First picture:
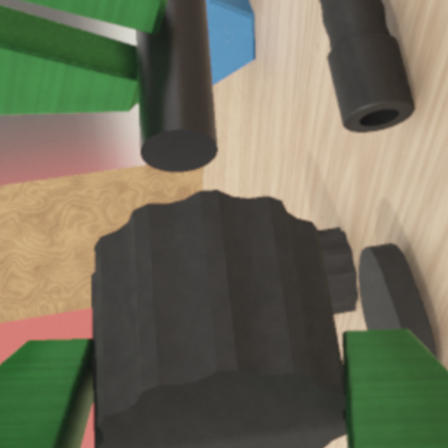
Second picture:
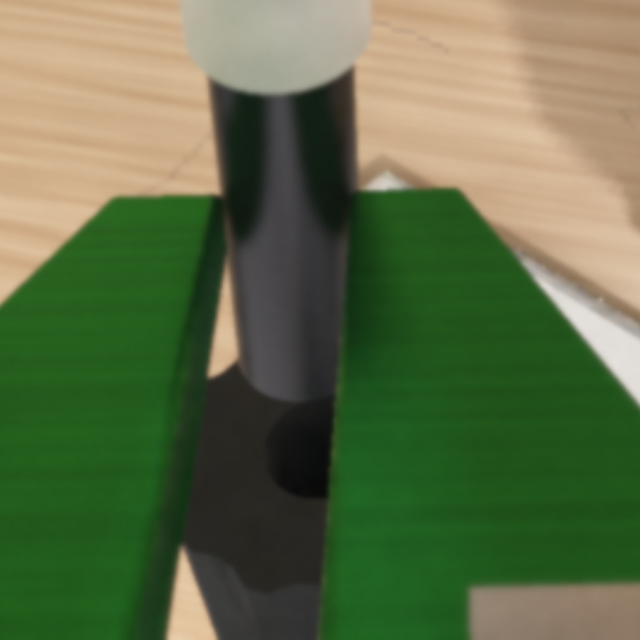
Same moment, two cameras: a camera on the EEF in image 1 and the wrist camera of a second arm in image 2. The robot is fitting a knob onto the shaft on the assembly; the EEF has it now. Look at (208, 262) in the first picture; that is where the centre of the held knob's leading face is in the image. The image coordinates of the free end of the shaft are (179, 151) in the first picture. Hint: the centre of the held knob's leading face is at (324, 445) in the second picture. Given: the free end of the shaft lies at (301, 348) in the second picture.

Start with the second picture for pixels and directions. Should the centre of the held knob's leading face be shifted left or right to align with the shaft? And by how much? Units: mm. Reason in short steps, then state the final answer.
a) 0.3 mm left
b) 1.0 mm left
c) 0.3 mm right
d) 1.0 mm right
Leading end at (324, 445), shaft at (301, 348)
Gap along the axis ≈ 13.3 mm
Pushed straight on, it lands at (316, 322)
Its miss has a component of 16.4 px right
Scale that way ≈ 15.8 px/mm
Offset = 16.4 / 15.8 = 1.0 mm
Final answer: b

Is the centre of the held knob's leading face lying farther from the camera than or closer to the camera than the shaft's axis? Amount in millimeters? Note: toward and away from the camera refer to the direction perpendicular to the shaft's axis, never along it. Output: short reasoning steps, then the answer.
The second picture: leading end at (324, 445), shaft at (301, 348)
The first picture: leading end at (208, 262), shaft at (179, 151)
Let g be the gap along the axis, d the offset away from the second picture's camera, and s the offset to the right in the second picture
s ≈ 1.0 mm
In the second picture it looks 6.7 mm out along the axis: 0.61 g - 0.79 d + 0.01 s = 6.7
In the first picture it looks 10.9 mm out along the axis: 0.83 g + 0.19 d - 0.52 s = 10.9
Solving: g = 13.3 mm, d = 1.8 mm
Final answer: Farther, 1.8 mm

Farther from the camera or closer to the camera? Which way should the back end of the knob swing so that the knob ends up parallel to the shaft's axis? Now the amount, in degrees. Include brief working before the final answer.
Leading end at (324, 445)
10 mm back along its center line: (345, 528)
If it were straight, that would be at (329, 527)
The difference has a component of 2.3 px closer to the camera
At about 12.32 px/mm, that's 2.3 / 12.32 = 0.2 mm
Its back end leans asin(0.2 / 10) = 1° that way, so its leading end points farther from the camera
Final answer: Farther, 1 deg

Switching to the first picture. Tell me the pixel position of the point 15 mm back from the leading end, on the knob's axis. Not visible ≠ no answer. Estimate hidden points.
(221, 400)

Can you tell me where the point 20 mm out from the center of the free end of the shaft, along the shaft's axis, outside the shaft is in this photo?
(189, 327)

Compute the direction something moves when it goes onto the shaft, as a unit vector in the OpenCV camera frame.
[-0.12, -0.84, 0.53]

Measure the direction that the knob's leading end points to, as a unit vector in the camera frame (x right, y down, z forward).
[-0.15, -0.77, 0.62]

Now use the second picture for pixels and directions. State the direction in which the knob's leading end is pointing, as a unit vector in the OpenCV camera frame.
[-0.12, -0.78, -0.62]

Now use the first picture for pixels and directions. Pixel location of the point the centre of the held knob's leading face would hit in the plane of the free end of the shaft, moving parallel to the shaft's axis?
(200, 148)

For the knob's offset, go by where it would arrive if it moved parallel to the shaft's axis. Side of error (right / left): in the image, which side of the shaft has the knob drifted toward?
Right

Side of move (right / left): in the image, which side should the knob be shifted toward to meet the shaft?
Left
